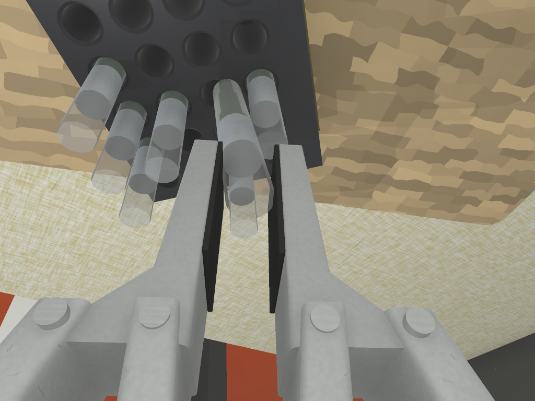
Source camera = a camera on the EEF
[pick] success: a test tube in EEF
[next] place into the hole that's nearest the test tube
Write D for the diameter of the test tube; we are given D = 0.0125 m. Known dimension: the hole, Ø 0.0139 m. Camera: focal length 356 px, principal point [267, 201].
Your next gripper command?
Swing the test tube's back end 3° to the left and 11° further from the camera, pivoting on its tip. Shift the test tube 4.5 mm to the left and 4.3 mm further from the camera. Then push it straight in.
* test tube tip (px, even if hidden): [227, 92]
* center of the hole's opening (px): [216, 95]
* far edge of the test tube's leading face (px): [227, 105]
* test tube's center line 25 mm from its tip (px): [231, 113]
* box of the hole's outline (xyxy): [201, 81, 232, 109]
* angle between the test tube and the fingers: 13°
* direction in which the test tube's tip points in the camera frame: [-0.16, -0.56, 0.81]
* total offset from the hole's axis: 6.2 mm
